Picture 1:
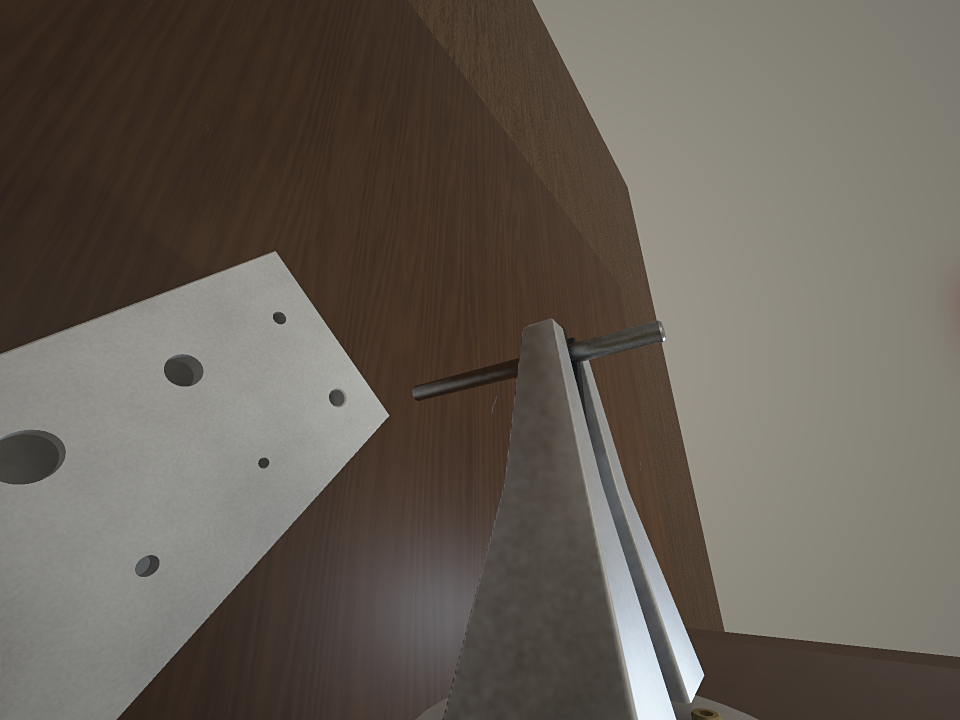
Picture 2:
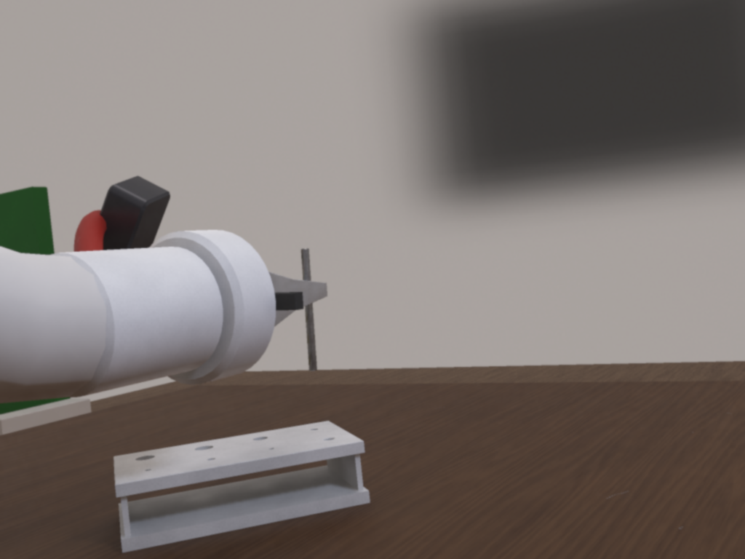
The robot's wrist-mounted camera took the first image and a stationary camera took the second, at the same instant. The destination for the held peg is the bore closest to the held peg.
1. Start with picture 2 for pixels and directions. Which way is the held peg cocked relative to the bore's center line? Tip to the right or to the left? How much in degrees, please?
left, 2°
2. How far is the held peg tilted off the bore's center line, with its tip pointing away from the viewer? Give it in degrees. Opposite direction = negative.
2
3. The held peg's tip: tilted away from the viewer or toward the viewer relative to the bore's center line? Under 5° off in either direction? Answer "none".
none
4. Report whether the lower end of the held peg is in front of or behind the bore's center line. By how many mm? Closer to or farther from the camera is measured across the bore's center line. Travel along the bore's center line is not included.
in front, 5.8 mm
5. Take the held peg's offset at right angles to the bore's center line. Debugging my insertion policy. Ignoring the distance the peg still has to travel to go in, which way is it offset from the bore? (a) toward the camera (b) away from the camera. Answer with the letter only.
a
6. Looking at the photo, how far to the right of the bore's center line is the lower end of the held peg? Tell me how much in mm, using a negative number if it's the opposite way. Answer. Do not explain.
-4.6
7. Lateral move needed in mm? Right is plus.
4.6 mm
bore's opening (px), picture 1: (337,397)
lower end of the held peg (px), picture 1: (416,393)
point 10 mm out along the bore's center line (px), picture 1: (355,391)
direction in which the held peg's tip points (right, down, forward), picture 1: [-0.83, 0.23, 0.51]
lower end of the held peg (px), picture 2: (313,370)
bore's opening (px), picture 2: (328,438)
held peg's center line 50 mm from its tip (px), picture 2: (307,282)
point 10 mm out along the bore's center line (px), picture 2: (326,421)
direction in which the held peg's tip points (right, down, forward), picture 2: [0.06, 1.00, 0.05]
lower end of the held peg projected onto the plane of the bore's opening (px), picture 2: (320,441)
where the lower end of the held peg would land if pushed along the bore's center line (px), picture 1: (334,417)
